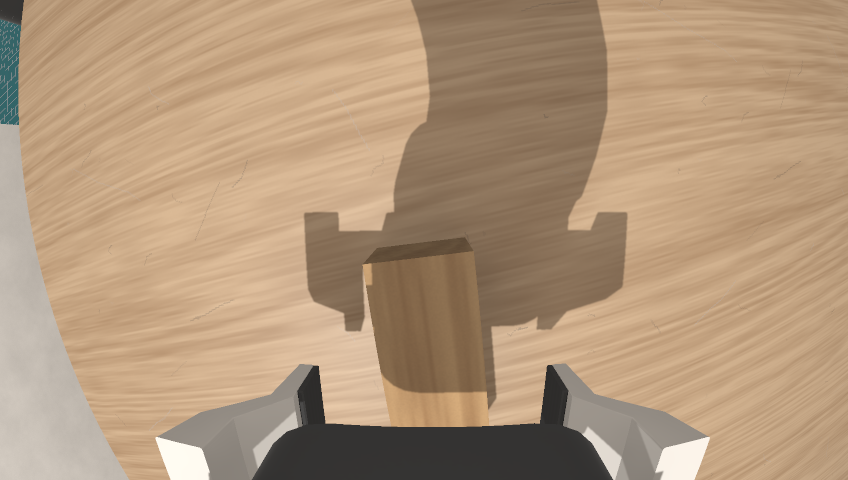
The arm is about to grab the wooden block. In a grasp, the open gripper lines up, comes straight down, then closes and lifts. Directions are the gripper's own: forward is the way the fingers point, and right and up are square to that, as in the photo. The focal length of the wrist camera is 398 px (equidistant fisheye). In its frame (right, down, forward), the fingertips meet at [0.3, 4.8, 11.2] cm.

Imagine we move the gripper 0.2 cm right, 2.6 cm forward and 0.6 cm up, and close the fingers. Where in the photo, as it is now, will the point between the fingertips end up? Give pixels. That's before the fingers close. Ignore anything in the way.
[439, 347]

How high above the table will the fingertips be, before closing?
1.8 cm

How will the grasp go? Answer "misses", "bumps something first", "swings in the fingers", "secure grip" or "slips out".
secure grip

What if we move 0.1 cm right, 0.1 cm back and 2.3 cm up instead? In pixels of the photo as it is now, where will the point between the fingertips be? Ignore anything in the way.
[435, 332]

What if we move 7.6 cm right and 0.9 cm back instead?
[673, 395]

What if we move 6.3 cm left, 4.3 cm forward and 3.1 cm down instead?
[291, 404]

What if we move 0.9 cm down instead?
[432, 424]

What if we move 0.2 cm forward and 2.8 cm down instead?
[432, 466]
